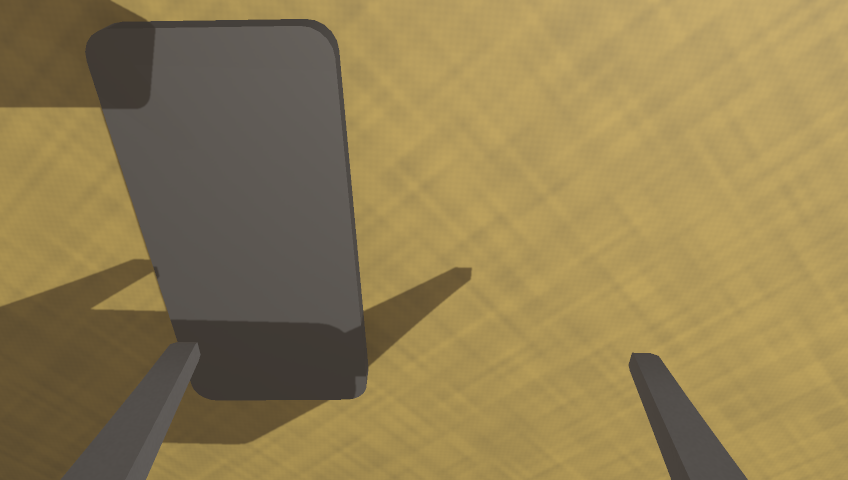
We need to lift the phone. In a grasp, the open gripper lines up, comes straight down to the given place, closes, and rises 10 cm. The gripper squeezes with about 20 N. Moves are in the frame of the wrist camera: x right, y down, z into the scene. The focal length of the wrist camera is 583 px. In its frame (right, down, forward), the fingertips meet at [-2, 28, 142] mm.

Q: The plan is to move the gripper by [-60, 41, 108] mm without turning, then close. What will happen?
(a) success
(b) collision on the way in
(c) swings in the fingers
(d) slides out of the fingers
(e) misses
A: e
